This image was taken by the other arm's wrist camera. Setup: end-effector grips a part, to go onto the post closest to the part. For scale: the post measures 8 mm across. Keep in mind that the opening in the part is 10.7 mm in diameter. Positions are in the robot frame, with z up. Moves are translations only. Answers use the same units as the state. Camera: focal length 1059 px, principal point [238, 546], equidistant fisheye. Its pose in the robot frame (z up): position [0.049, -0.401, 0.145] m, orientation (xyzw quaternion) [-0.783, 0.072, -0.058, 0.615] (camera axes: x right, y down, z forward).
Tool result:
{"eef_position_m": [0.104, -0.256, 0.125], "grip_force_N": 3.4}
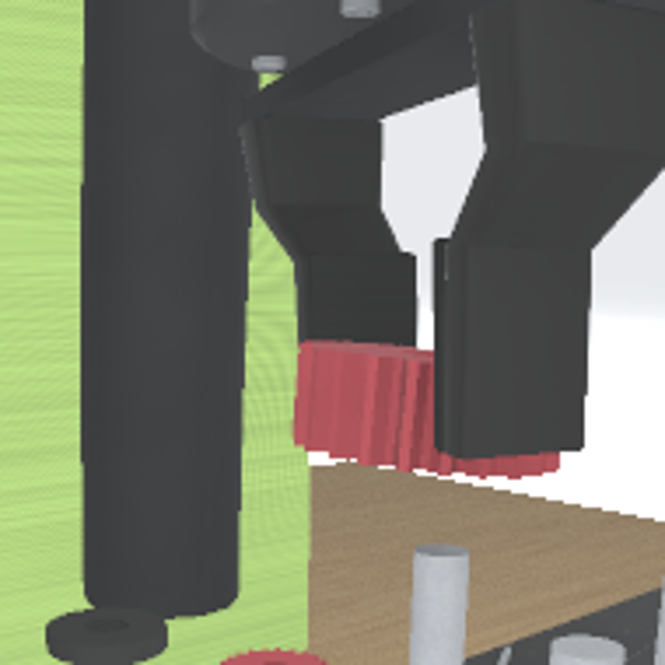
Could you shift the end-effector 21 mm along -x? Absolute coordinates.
[0.083, -0.256, 0.125]
